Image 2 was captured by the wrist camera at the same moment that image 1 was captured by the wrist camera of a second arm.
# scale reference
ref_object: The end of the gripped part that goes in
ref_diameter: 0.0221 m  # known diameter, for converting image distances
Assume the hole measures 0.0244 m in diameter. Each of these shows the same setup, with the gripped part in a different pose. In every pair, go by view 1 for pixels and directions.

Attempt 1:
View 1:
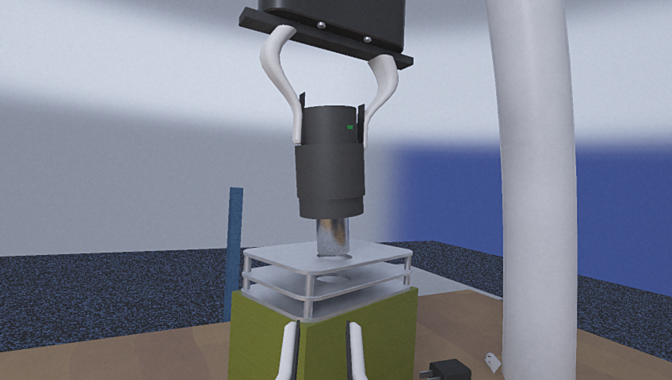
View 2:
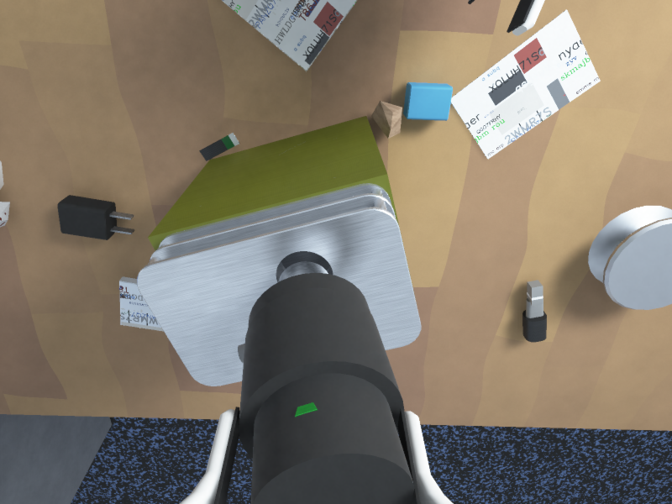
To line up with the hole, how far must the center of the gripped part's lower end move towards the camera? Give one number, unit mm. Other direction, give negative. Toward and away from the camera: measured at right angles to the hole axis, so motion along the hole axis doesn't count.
2

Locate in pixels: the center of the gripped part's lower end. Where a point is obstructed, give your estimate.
(333, 251)

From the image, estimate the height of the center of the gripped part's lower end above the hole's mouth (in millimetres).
2

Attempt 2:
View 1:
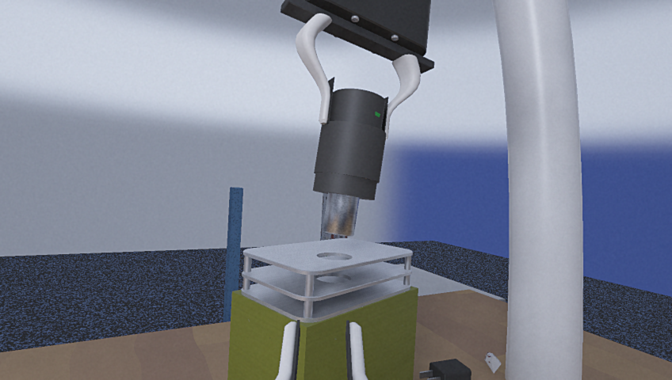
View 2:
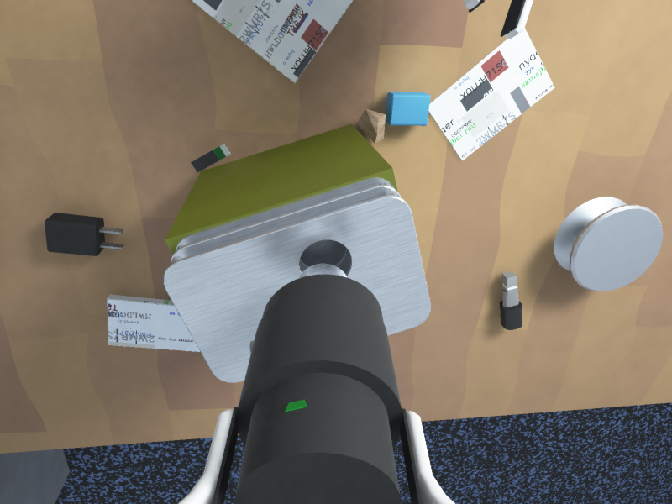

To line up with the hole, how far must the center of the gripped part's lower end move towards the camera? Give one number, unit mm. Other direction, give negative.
3

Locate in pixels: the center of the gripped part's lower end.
(337, 233)

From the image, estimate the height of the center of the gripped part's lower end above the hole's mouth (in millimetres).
15
